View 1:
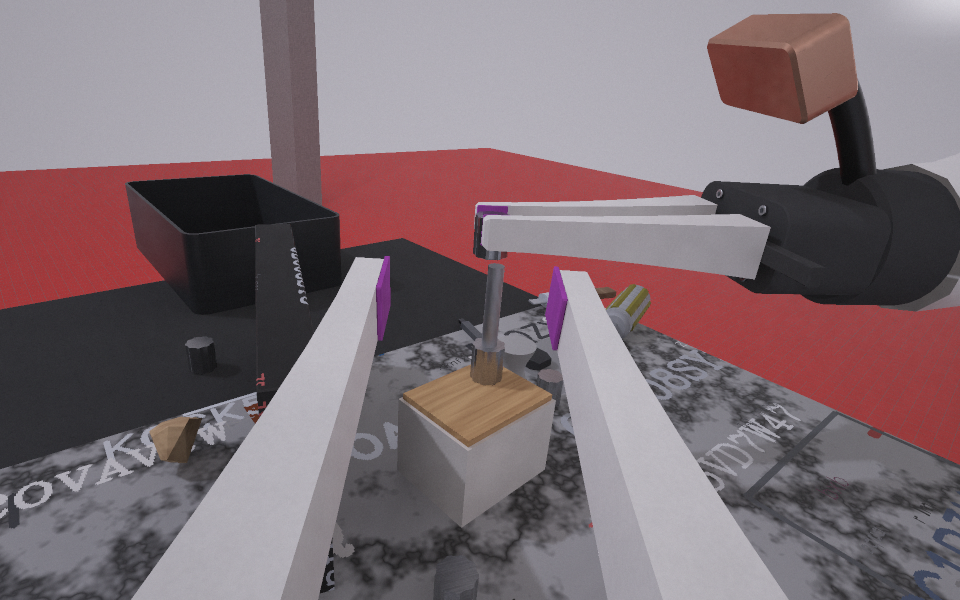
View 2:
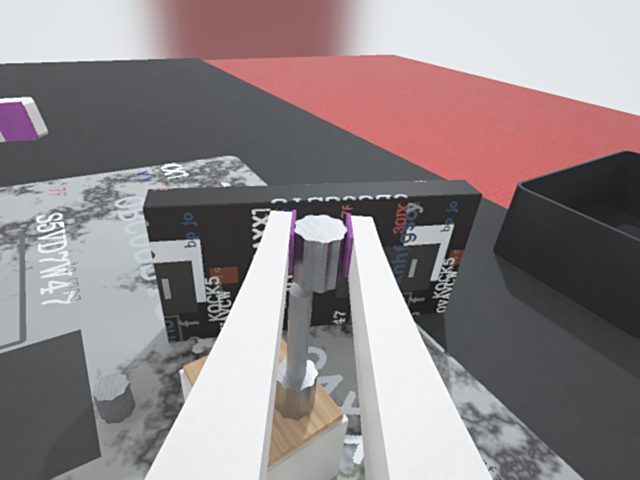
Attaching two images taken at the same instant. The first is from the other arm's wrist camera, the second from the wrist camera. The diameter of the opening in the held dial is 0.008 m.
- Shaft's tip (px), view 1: (496, 266)
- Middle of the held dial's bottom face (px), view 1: (490, 254)
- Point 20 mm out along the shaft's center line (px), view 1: (500, 223)
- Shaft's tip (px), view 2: (301, 290)
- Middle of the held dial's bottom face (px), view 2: (316, 277)
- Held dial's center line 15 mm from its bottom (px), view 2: (319, 238)
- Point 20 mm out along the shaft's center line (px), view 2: (304, 238)
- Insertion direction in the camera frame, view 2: [-0.07, 0.84, 0.54]
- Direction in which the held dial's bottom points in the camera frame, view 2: [-0.07, 0.84, 0.54]
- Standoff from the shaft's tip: 4 mm
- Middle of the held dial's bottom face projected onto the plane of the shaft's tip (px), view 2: (316, 286)
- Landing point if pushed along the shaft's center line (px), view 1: (489, 262)
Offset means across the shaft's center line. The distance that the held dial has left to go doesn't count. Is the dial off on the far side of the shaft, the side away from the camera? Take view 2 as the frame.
Yes
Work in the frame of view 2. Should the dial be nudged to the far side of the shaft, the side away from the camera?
No
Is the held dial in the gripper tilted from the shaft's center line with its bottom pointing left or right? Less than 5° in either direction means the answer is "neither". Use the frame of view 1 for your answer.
neither
